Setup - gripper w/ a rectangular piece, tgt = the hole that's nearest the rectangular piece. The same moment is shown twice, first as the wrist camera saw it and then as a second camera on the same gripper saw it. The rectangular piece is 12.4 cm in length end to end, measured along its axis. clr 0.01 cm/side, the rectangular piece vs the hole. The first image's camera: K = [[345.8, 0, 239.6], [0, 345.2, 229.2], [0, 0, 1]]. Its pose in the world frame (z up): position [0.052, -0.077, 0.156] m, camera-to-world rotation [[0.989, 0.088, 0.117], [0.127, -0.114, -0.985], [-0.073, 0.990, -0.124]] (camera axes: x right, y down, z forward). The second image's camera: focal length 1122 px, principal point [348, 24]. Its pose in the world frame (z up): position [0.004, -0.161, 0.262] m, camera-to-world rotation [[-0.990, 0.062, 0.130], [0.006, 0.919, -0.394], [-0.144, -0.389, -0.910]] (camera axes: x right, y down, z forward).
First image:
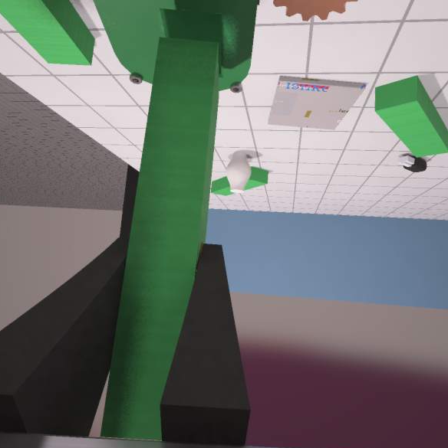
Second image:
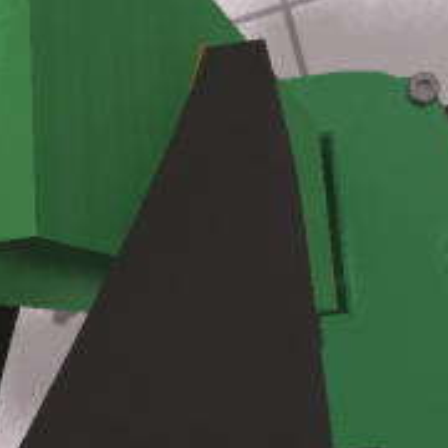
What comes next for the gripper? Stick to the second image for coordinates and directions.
It's lined up and straight, so guide it straight in.
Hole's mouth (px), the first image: [195, 47]
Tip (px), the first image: [192, 70]
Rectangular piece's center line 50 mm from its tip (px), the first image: [178, 190]
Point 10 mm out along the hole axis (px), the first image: [192, 68]
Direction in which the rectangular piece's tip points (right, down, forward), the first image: [0.07, -0.97, 0.24]
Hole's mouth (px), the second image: [280, 229]
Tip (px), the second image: [268, 223]
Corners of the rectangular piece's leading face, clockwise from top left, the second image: [203, 141], [318, 126], [337, 310], [217, 325]
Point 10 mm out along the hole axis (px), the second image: [269, 224]
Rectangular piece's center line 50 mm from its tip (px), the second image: [189, 180]
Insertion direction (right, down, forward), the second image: [0.13, 0.27, 0.95]
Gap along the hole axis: 10.9 mm
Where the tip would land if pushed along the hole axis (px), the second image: [280, 229]
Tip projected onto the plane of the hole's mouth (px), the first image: [195, 47]
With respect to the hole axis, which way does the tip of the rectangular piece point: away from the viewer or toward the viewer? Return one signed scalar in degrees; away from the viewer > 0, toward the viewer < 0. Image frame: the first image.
0
